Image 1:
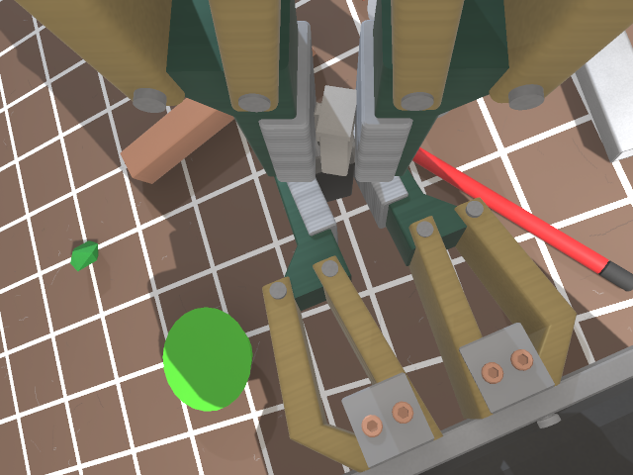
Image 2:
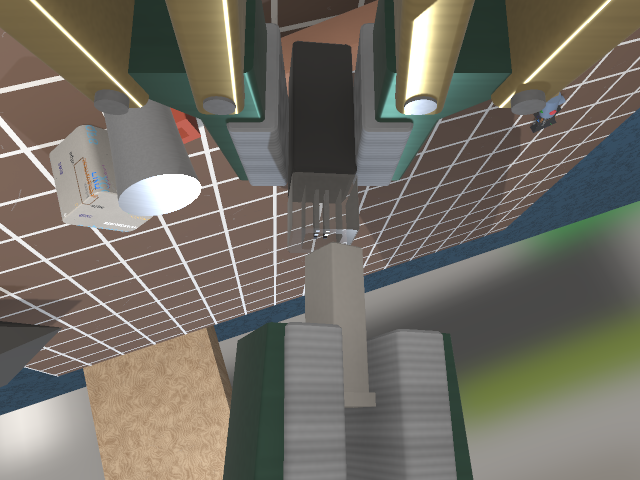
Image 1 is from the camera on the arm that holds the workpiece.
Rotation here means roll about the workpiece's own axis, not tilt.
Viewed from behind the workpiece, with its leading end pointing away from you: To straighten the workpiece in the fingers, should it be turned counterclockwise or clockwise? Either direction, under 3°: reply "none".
Counterclockwise

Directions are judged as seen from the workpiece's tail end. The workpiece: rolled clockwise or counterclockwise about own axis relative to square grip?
Clockwise

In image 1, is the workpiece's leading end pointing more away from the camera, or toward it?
Away

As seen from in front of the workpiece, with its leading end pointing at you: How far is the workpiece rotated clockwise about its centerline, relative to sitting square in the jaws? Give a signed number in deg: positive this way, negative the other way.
-10.0
